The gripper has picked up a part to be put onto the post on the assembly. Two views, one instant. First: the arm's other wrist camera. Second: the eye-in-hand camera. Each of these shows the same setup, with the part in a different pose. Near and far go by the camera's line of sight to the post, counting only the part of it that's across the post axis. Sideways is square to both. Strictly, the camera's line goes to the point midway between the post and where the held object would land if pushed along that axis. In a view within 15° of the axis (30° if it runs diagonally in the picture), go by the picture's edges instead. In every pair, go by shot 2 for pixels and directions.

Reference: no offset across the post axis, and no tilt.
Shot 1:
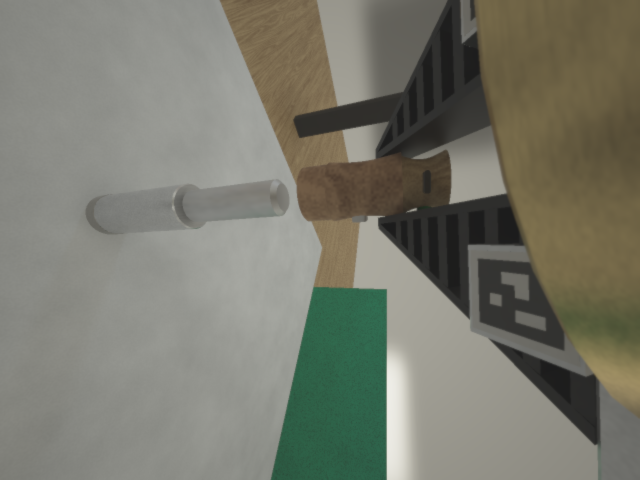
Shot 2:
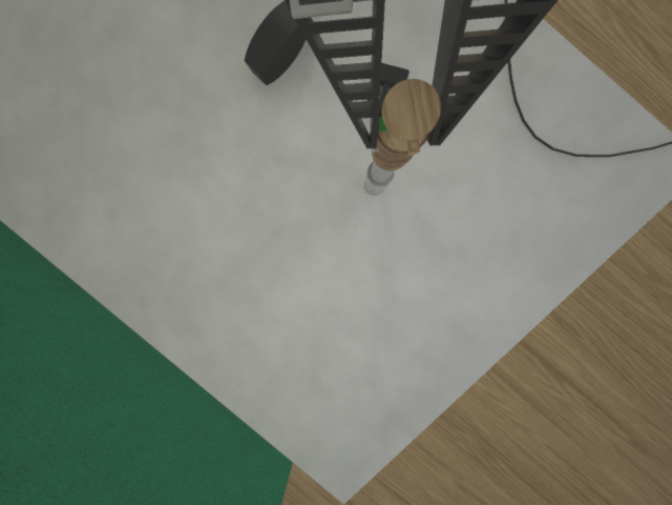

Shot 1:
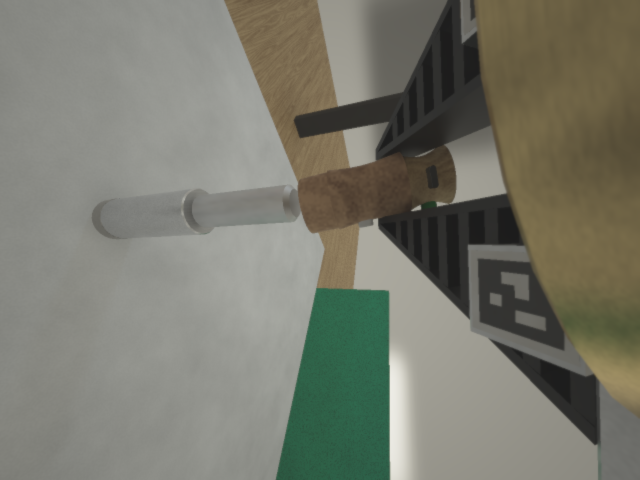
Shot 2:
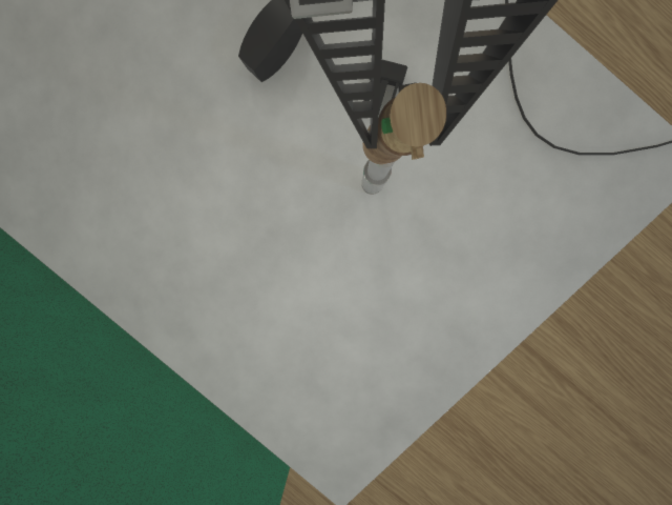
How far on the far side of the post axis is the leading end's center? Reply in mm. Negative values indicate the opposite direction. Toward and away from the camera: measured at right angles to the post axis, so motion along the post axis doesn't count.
2

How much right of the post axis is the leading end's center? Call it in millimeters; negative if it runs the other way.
-3

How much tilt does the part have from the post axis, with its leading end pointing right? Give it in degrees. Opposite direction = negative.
-11

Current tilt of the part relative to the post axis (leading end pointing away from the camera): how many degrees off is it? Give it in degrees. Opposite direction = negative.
3
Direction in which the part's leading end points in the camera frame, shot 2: [-0.08, -0.23, 0.97]

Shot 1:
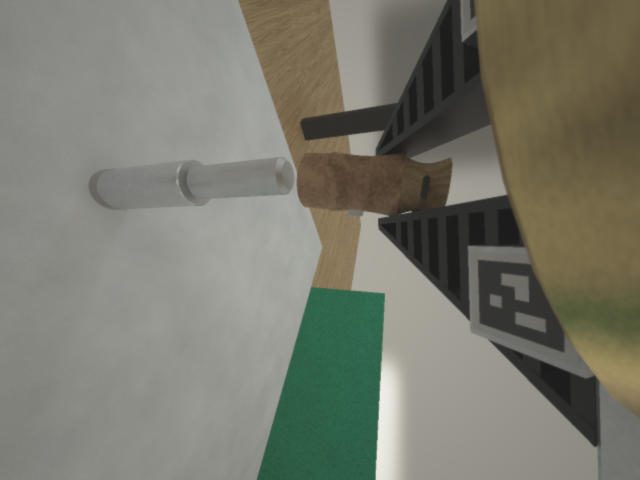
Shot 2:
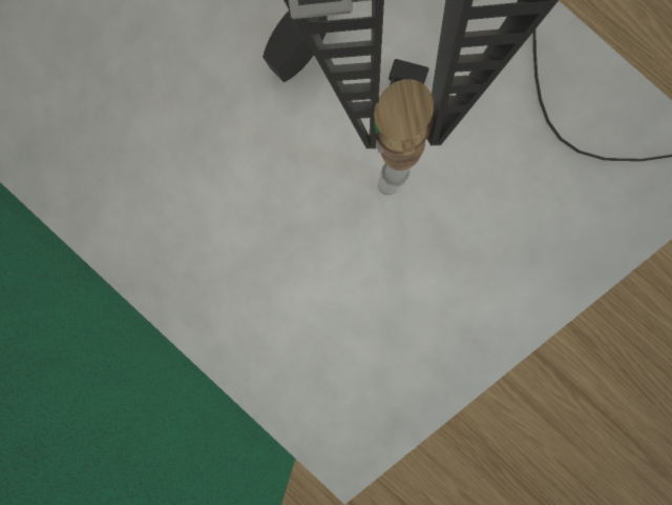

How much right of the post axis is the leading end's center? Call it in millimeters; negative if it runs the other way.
-2

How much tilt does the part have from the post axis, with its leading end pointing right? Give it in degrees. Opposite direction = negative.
6
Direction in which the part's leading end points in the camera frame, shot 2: [0.25, -0.12, 0.96]
